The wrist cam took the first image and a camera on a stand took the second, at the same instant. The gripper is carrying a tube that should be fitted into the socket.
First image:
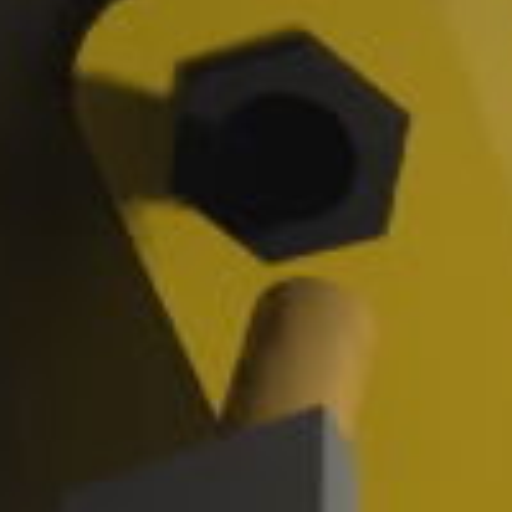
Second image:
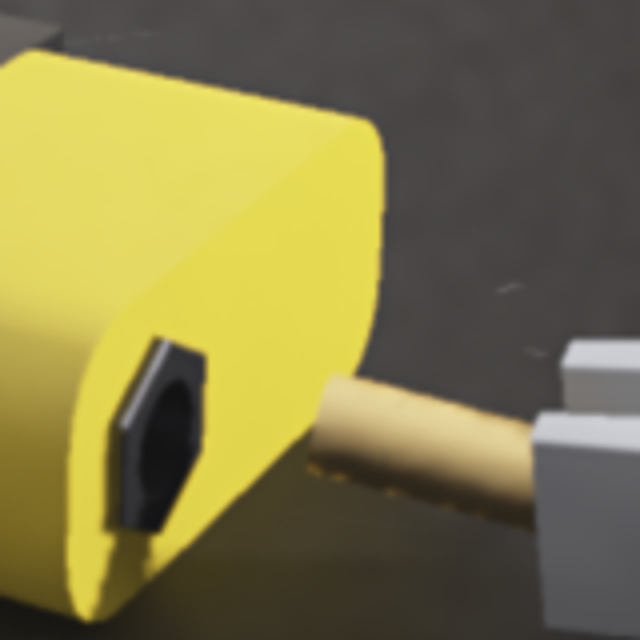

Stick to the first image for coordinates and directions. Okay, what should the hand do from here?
Swing the tube's rear end 11° toward the viewer, pivoting on its tip. Shift the tube 7.2 mm to the left and 6.9 mm toward the viewer. Then push it straight in.
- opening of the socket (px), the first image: [285, 159]
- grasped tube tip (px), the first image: [314, 323]
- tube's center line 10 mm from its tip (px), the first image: [291, 402]
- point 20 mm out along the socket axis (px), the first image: [245, 268]
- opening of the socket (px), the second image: [166, 439]
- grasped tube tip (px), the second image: [322, 422]
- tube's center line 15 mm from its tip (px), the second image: [453, 457]
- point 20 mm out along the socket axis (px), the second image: [331, 482]
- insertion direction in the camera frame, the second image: [-0.86, -0.17, 0.48]
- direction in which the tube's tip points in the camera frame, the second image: [-0.93, -0.22, 0.30]
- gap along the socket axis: 14.5 mm
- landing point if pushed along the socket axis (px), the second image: [204, 392]
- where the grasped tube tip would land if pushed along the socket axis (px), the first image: [337, 242]

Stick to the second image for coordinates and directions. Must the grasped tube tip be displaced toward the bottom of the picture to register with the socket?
yes

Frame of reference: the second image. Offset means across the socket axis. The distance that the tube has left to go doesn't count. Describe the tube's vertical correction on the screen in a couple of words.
Move it down
